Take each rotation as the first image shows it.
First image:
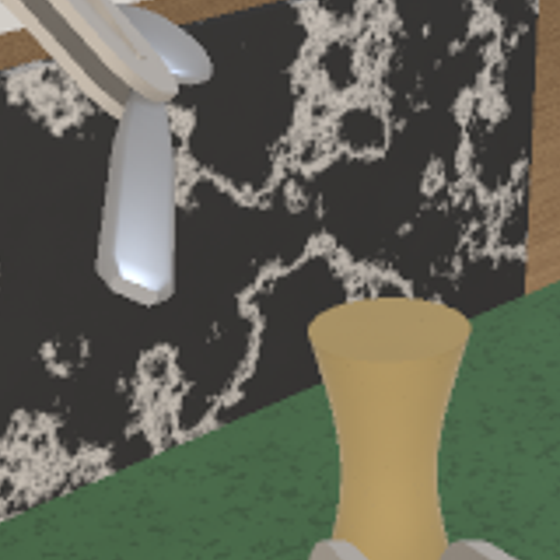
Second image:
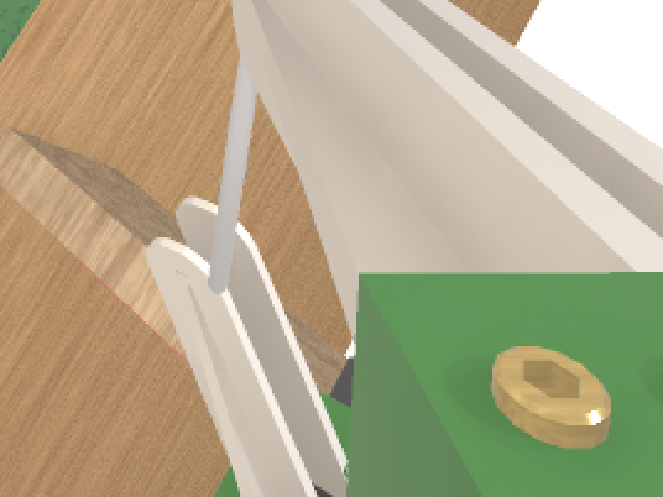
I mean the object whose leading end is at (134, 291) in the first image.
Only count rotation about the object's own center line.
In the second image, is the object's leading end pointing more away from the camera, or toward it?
Away
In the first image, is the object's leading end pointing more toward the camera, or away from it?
Toward
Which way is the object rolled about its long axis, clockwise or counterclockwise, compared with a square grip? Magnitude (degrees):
18° counterclockwise
